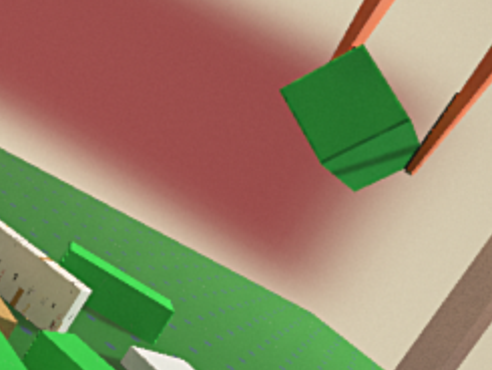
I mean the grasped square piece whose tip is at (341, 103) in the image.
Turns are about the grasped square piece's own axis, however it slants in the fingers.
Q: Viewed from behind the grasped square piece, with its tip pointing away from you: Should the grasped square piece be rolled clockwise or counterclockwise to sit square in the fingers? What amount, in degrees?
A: Clockwise, 31°
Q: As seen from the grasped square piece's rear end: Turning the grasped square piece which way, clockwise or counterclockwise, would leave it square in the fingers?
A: Clockwise
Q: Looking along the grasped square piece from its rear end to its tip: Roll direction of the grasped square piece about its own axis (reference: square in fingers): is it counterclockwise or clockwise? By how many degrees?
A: Counterclockwise, 31°
